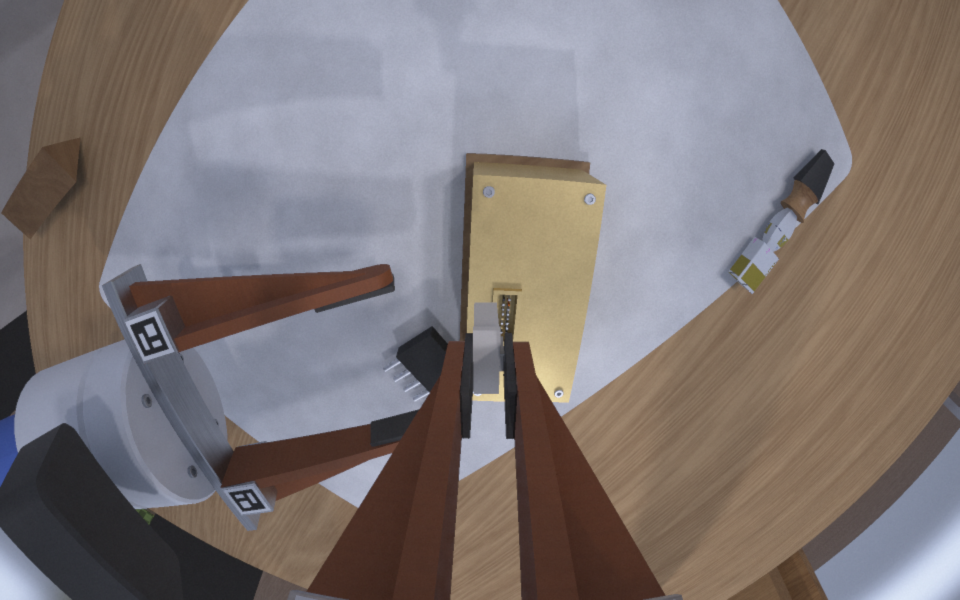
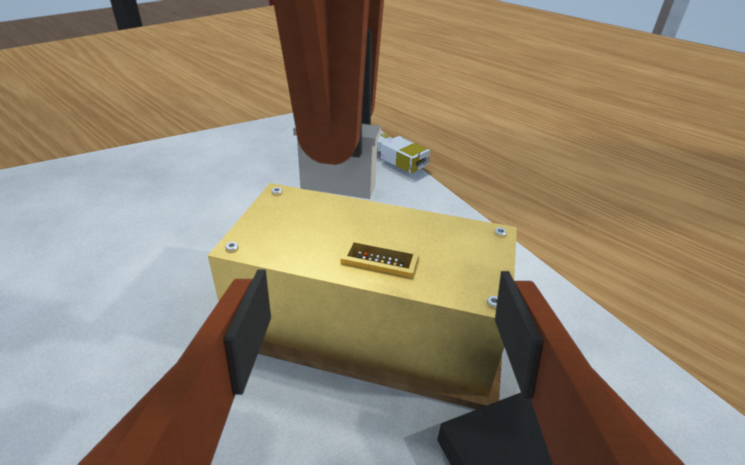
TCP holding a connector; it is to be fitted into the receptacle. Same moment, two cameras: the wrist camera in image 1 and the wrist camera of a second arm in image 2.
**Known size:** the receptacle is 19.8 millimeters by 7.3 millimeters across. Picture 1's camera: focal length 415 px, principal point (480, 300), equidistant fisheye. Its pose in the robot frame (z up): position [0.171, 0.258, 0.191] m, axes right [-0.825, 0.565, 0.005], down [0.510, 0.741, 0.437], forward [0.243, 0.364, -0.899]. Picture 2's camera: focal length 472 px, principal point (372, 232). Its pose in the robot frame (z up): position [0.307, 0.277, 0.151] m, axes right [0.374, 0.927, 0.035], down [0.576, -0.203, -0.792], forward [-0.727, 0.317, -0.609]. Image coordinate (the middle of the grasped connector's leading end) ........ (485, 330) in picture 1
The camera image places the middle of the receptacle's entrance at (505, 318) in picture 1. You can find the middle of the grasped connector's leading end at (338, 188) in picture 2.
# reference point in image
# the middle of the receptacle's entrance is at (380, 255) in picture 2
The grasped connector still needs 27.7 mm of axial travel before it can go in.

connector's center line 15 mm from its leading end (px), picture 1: (486, 358)
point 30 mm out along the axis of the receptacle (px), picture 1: (511, 364)
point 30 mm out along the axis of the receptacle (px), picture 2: (385, 171)
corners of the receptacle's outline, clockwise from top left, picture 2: (353, 242), (413, 254), (408, 268), (346, 256)
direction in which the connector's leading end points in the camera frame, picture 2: [-0.04, 0.79, 0.61]
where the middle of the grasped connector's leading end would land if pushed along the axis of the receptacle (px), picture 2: (339, 265)
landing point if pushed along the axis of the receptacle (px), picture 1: (484, 291)
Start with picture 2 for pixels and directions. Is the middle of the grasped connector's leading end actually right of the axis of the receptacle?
no
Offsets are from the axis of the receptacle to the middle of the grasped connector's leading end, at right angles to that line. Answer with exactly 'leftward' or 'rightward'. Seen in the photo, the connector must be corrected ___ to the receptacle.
rightward
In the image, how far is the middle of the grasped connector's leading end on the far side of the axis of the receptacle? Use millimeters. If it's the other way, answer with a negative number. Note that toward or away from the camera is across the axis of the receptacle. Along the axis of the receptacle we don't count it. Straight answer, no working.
-5.4
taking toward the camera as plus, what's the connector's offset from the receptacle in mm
+5.4 mm
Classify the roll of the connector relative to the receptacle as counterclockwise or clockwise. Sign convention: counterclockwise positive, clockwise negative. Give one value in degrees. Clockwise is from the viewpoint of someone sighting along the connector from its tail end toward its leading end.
3
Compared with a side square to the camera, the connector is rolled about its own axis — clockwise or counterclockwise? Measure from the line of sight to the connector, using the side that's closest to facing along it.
clockwise
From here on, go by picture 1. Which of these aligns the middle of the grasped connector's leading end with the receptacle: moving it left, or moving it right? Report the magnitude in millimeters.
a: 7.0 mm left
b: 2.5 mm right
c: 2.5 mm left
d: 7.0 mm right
d
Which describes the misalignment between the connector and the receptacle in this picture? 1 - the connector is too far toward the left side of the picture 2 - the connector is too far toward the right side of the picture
1
